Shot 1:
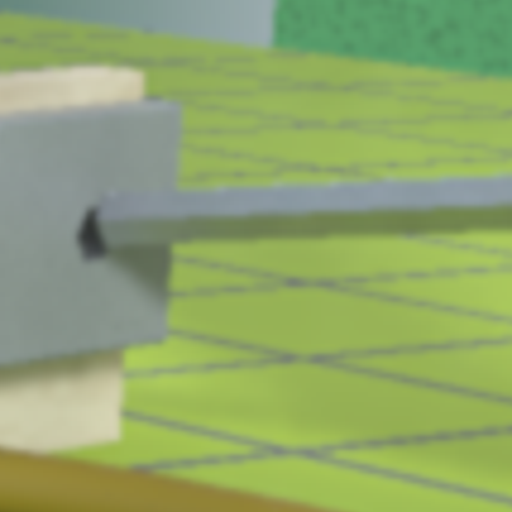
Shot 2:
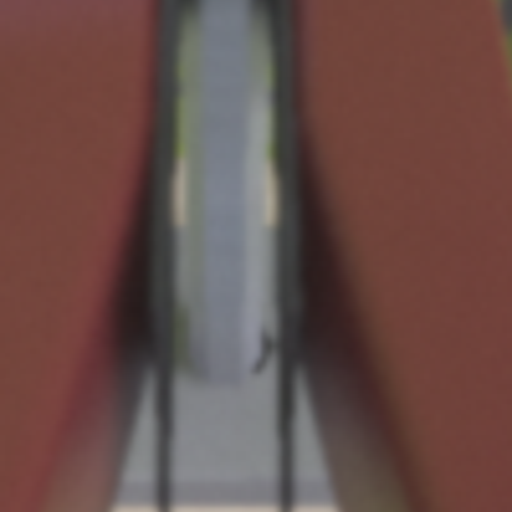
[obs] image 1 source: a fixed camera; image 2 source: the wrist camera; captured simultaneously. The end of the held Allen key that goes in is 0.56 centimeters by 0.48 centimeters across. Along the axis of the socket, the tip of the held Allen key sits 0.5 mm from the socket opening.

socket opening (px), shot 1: (95, 234)
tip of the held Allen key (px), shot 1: (109, 219)
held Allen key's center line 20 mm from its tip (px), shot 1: (301, 211)
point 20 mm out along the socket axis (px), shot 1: (275, 259)
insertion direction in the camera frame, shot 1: [-0.68, -0.20, 0.71]
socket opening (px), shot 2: (239, 345)
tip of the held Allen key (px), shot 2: (225, 357)
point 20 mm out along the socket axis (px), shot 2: (263, 211)
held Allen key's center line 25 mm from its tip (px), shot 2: (225, 230)
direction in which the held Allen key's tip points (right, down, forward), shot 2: [0.00, 0.55, 0.84]
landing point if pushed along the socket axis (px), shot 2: (224, 361)
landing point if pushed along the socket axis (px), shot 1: (104, 218)

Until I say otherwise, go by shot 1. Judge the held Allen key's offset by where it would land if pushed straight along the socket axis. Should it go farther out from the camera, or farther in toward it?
Farther in toward the camera, 1 mm.

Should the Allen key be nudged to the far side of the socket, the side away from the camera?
No

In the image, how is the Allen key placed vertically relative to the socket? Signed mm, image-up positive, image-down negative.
+2 mm

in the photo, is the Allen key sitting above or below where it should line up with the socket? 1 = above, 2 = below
1

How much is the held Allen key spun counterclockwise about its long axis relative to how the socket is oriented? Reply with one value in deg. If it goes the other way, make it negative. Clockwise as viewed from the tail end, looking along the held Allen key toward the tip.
-2

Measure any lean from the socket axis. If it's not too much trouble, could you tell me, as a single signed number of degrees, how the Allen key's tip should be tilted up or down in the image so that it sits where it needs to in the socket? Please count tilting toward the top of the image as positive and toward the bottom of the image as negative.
+8°

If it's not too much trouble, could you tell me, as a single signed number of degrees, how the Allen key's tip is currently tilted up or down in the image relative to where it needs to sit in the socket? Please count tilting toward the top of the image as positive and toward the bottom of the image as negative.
-8°

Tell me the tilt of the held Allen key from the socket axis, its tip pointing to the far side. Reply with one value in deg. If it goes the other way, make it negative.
-4

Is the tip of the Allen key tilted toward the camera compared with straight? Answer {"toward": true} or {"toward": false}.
{"toward": true}

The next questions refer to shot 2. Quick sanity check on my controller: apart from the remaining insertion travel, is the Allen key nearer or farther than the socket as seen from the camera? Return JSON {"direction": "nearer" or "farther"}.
{"direction": "nearer"}

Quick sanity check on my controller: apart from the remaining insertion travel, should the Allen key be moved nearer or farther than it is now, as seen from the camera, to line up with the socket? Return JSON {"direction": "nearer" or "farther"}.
{"direction": "farther"}
